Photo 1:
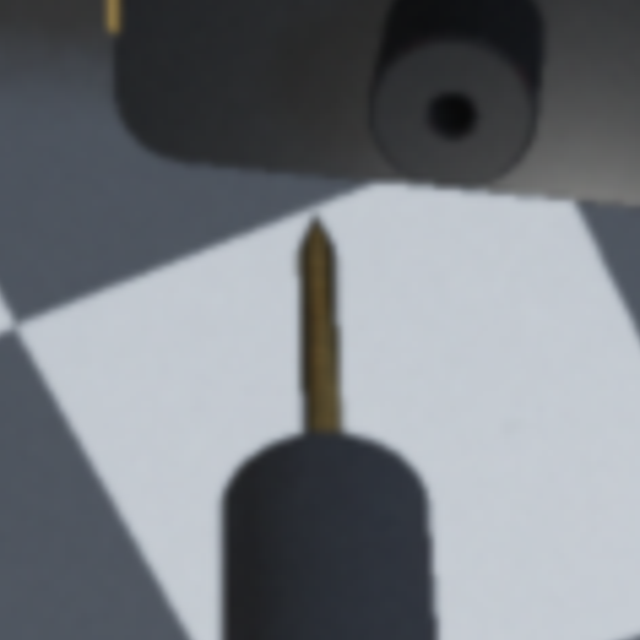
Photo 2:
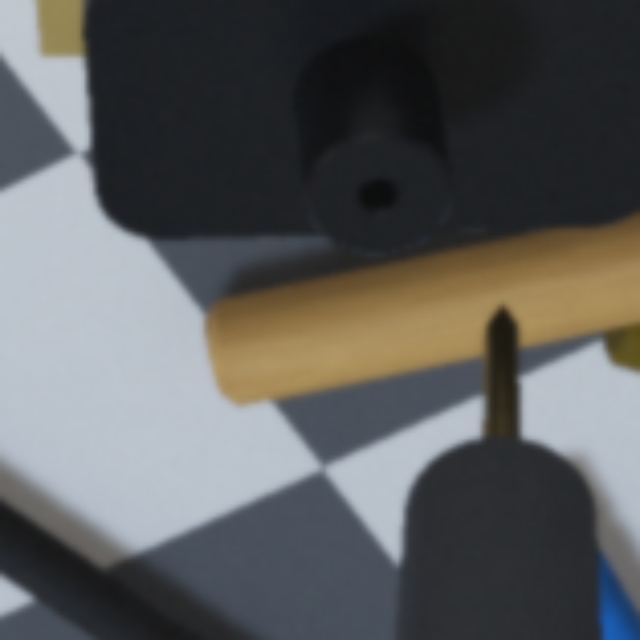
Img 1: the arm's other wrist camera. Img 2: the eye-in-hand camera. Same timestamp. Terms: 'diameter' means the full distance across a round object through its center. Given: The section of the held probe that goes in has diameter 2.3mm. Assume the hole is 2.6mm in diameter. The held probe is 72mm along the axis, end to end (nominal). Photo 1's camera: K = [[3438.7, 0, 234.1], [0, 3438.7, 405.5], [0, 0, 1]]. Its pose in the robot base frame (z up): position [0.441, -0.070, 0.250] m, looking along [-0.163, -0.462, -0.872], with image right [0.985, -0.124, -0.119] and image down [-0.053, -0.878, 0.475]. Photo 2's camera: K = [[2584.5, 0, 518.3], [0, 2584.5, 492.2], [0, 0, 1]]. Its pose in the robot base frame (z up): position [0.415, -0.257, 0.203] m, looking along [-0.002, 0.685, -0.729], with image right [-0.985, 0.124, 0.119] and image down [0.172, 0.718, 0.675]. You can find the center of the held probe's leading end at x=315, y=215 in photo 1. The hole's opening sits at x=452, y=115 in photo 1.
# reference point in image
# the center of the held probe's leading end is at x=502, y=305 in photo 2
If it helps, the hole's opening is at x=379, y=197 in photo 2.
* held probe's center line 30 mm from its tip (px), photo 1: x=326, y=569
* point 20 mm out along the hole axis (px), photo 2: x=405, y=386
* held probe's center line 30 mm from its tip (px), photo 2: x=499, y=562
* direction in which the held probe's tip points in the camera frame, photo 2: [0.00, -0.53, 0.85]
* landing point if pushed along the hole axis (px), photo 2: x=480, y=183
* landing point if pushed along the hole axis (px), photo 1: x=337, y=120

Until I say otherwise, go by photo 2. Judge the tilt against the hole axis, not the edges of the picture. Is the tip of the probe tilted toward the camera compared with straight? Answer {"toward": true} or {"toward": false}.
{"toward": false}

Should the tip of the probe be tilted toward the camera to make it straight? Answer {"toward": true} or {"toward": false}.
{"toward": true}

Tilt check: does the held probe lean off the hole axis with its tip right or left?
right

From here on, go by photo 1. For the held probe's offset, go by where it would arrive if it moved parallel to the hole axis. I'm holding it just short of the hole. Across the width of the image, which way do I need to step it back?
To the right.
